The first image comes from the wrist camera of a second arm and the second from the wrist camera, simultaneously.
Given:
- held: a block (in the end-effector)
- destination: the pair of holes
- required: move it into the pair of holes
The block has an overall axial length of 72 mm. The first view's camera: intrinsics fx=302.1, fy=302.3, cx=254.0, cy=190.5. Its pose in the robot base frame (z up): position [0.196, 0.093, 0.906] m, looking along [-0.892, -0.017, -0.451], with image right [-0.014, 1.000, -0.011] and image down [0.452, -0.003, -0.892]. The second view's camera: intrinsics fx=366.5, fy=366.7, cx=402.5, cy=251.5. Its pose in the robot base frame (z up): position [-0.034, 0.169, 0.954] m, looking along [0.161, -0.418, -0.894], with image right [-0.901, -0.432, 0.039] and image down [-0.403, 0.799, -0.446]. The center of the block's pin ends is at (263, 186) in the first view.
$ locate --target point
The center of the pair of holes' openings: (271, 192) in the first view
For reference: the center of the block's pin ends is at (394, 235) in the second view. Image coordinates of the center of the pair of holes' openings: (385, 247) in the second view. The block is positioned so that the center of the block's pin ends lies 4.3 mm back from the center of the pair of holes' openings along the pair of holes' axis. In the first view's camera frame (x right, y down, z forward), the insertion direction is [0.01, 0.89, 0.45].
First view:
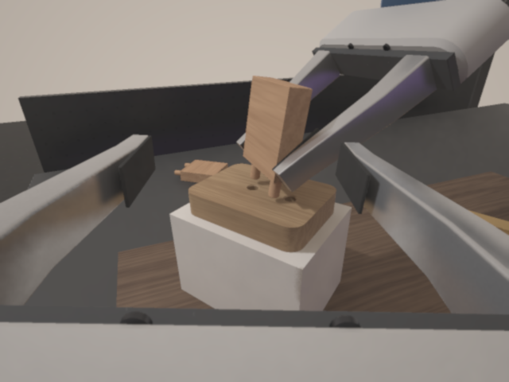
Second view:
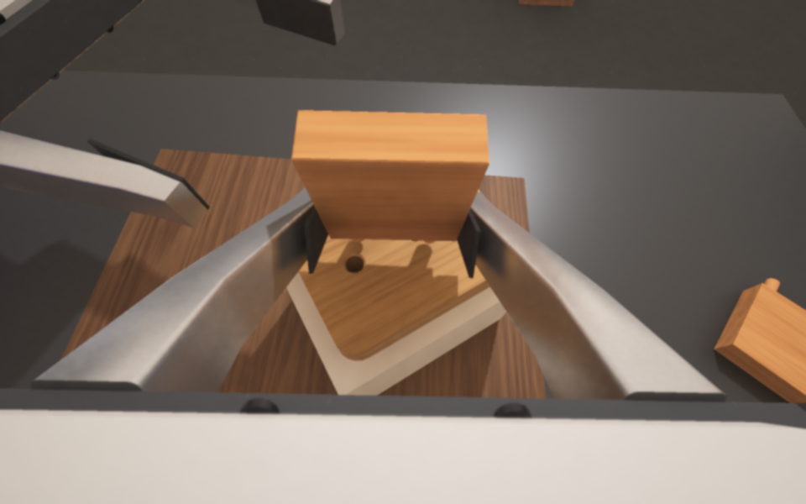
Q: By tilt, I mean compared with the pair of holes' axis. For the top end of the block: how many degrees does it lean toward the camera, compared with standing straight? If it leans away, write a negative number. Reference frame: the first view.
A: -2°
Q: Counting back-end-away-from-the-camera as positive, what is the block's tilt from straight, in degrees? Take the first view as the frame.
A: 2 degrees
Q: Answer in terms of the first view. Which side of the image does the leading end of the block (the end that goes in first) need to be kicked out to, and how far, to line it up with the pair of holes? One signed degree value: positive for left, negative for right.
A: -8°
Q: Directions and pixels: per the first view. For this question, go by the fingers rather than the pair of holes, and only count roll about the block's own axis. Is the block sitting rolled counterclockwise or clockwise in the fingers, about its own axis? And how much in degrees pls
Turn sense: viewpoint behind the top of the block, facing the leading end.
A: 0°
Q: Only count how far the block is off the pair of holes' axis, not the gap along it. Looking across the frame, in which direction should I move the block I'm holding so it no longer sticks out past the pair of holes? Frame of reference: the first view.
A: To the right.
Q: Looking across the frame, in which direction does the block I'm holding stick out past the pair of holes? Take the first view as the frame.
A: To the left.
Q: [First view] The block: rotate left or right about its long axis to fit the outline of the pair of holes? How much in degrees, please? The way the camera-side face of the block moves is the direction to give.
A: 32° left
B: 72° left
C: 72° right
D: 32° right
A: D
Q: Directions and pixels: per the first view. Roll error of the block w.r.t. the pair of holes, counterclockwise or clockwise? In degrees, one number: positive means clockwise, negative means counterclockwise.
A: 32
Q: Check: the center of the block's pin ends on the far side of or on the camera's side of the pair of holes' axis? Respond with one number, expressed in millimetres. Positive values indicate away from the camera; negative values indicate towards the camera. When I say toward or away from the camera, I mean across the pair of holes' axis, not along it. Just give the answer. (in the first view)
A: 1.5
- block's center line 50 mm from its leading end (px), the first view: (274, 117)
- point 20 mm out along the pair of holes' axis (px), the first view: (271, 167)
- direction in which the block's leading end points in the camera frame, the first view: [-0.13, 0.90, 0.42]
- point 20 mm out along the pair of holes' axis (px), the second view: (385, 225)
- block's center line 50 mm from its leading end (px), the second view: (392, 178)
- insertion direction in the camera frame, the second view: [-0.04, 0.45, 0.89]
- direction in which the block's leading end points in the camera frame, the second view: [-0.01, 0.32, 0.95]
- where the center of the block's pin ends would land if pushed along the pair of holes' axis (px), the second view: (394, 239)
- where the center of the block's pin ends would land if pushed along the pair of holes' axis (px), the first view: (263, 191)
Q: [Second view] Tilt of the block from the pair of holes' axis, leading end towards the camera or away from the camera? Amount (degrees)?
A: away, 8°
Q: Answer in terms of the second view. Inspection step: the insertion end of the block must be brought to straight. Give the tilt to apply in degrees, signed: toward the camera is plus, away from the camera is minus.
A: 8°
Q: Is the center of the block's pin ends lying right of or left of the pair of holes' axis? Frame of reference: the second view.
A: right
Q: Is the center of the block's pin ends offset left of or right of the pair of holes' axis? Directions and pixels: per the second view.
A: right
